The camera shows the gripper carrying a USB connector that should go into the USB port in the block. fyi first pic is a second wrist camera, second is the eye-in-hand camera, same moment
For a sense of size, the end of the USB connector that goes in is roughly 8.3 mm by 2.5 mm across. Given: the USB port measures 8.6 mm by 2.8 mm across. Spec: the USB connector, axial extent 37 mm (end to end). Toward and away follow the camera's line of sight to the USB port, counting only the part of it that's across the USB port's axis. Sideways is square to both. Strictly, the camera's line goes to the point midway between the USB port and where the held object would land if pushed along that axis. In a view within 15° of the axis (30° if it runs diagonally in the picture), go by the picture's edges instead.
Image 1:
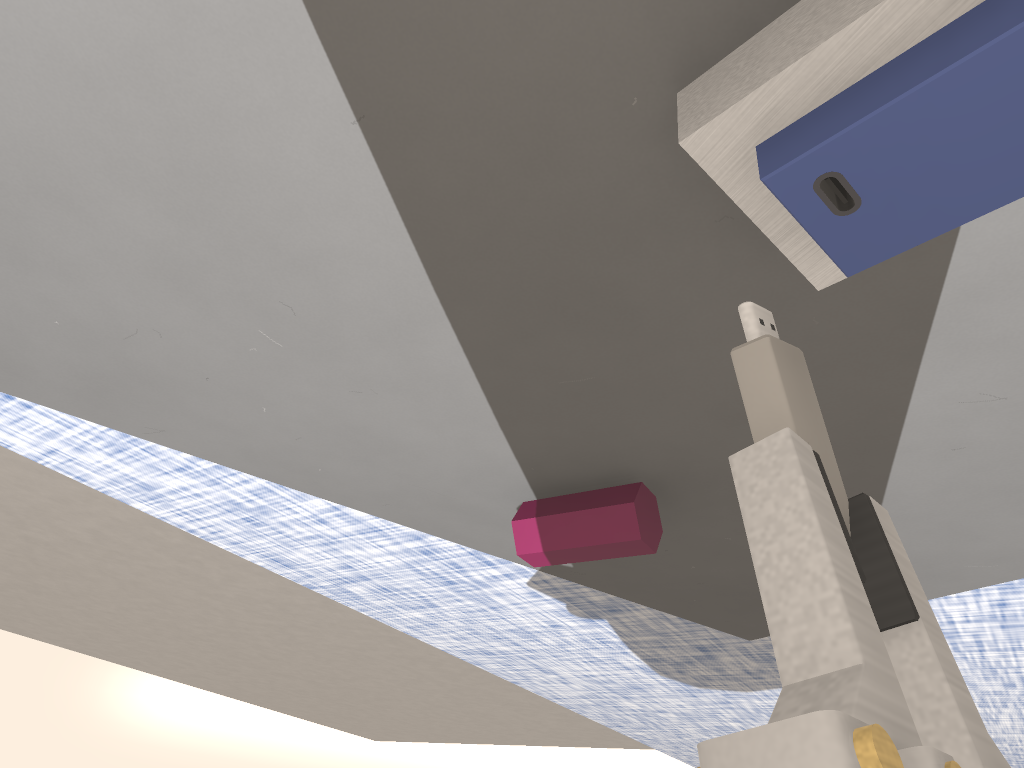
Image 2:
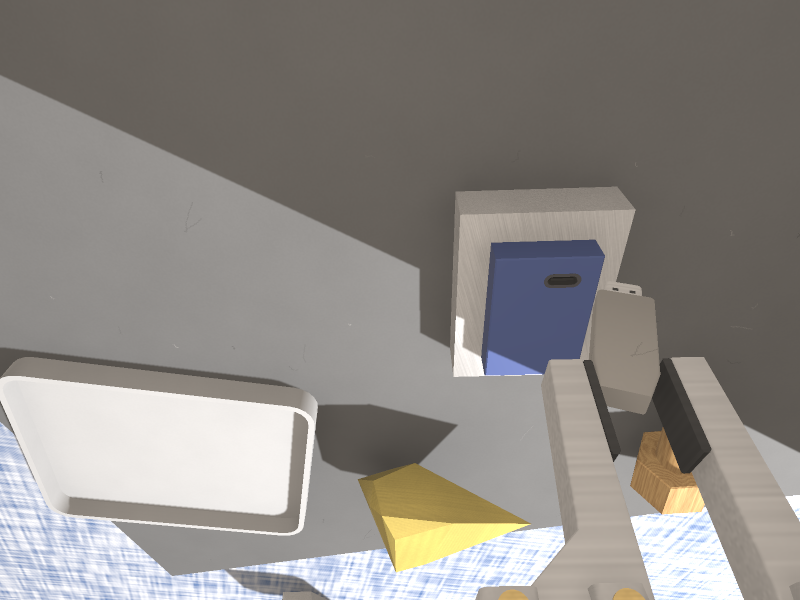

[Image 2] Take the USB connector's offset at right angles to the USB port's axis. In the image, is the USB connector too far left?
No
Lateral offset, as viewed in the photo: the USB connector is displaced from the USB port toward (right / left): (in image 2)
Right
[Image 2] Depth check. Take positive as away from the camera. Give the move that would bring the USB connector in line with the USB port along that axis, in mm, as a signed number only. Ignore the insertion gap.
+8.4
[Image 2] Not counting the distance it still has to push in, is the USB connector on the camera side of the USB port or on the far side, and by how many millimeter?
On the camera side, 8.4 mm.
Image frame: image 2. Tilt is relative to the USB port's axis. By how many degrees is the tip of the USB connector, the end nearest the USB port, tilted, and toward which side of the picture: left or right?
16° to the right
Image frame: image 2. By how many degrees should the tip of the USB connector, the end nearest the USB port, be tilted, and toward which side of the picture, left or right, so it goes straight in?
16° to the left
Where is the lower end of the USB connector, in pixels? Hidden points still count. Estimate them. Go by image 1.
(754, 309)
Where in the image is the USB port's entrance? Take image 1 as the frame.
(837, 194)
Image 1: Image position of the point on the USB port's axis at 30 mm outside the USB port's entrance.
(868, 332)
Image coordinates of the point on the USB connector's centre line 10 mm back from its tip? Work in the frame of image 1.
(771, 367)
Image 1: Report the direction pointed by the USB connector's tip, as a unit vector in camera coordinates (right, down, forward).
[-0.13, -0.92, 0.36]
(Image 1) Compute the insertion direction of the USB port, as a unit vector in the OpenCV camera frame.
[0.12, -0.82, 0.57]
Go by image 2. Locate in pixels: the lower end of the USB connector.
(622, 287)
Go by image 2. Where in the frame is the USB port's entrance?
(562, 280)
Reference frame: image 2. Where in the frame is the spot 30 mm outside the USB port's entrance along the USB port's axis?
(594, 352)
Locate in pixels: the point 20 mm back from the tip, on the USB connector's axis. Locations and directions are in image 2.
(622, 340)
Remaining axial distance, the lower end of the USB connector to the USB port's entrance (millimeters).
22.3 mm
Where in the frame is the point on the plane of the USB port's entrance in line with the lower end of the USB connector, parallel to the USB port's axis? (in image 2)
(593, 239)
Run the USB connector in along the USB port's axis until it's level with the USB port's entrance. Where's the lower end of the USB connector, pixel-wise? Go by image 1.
(744, 213)
